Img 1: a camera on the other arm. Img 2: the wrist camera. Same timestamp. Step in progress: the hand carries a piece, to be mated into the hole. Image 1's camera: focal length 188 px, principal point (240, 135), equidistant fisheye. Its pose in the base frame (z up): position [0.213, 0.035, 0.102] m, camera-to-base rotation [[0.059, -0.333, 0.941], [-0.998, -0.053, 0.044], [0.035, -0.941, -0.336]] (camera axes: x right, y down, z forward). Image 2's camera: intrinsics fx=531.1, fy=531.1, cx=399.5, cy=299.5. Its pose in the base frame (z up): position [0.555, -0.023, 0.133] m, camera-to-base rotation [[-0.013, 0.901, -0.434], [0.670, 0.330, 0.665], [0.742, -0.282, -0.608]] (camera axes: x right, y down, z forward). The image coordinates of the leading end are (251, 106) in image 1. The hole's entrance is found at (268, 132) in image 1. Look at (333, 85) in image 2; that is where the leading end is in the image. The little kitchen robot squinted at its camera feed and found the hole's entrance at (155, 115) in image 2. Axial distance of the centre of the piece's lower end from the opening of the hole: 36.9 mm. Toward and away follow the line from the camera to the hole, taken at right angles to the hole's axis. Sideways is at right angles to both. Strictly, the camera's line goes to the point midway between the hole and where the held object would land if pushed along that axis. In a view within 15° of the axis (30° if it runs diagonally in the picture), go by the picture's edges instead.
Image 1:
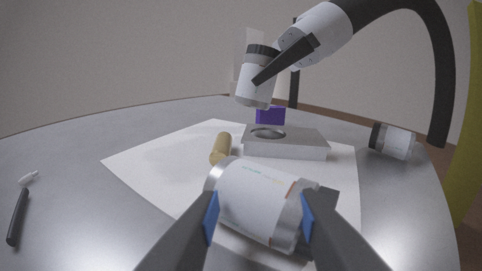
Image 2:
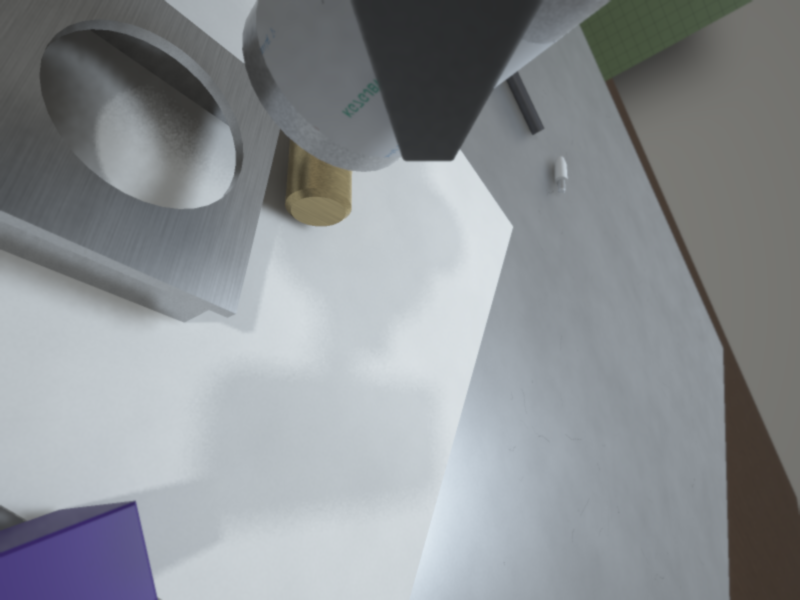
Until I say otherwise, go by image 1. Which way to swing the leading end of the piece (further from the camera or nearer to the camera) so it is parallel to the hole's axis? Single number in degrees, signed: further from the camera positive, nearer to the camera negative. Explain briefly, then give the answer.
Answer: If it were straight, the piece would be seen about 79° from end-on
It's seen about 85° from end-on
Its top leans 85 - 79 = 6° further from the camera, so its leading end points nearer to the camera
Answer: 6
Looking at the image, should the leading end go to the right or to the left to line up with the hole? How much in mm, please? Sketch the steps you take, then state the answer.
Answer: Leading end at (251, 106), hole at (268, 132)
Gap along the axis ≈ 36.9 mm
Pushed straight in, it lands at (249, 133)
Its miss has a component of 18.6 px to the left
Scale that way ≈ 0.74 px/mm
Offset = 18.6 / 0.74 = 25.1 mm
Answer: Right, 25.1 mm
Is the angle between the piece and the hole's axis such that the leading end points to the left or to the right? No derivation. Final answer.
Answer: Left
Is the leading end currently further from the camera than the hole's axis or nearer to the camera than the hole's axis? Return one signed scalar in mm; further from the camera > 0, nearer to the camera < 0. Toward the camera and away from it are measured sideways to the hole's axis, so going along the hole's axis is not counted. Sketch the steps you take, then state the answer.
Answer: Image 1: leading end at (251, 106), hole at (268, 132)
Image 2: leading end at (333, 85), hole at (155, 115)
Let g be the gap along the axis, d the offset away from image 1's camera, and s the offset to the right in image 1
s ≈ -25.3 mm
In image 1 it looks 32.8 mm out along the axis: 0.95 g + 0.31 d + 0.02 s = 32.8
In image 2 it looks 33.9 mm out along the axis: 0.68 g - 0.71 d - 0.19 s = 33.9
Solving: g = 36.9 mm, d = -5.6 mm
Answer: -5.6
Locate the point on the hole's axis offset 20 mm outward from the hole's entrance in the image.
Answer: (269, 118)
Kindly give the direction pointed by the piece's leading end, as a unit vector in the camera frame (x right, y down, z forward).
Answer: [-0.23, 0.94, 0.24]
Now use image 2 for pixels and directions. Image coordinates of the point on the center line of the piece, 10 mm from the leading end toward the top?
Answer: (355, 60)
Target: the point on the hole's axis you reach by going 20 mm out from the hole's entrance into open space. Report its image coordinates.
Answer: (196, 71)
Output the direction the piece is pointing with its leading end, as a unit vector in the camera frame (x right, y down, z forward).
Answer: [-0.60, 0.25, 0.76]
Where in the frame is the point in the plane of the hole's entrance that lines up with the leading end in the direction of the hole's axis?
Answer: (246, 153)
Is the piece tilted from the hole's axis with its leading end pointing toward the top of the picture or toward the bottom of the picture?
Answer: Down
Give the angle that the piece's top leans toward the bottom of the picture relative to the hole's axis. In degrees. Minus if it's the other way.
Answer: -7
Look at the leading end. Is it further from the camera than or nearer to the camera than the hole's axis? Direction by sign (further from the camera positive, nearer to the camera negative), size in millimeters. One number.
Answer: 14.6
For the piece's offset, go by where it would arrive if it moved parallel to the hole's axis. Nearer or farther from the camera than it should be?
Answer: farther
